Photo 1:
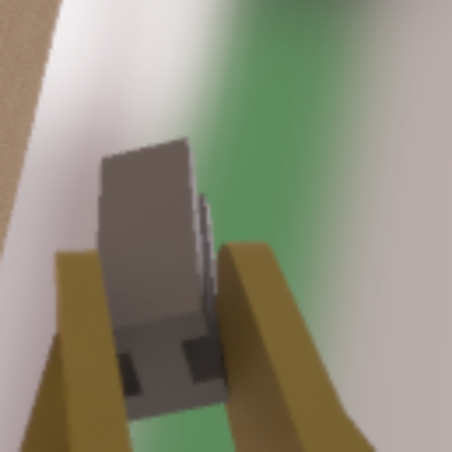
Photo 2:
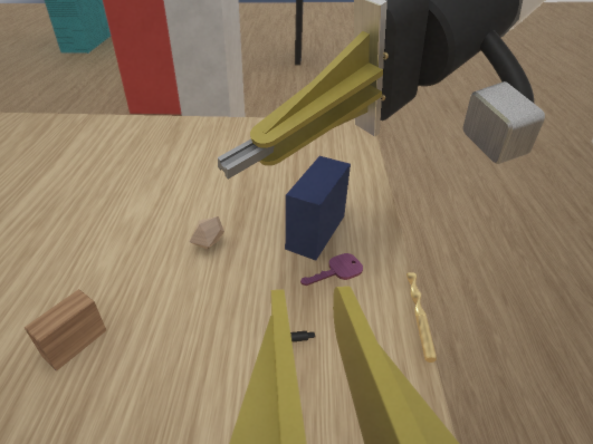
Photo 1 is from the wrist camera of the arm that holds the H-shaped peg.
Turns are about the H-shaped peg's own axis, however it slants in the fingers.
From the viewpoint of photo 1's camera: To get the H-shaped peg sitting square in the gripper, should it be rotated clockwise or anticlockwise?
clockwise
